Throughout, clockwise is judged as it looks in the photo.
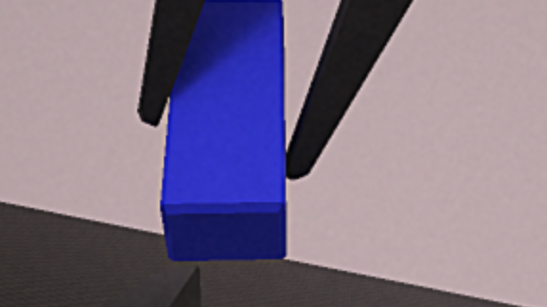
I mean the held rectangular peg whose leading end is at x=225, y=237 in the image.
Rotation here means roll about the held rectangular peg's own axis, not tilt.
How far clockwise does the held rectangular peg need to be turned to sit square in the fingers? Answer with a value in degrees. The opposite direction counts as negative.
23
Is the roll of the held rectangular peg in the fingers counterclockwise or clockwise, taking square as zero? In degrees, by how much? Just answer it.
23° counterclockwise
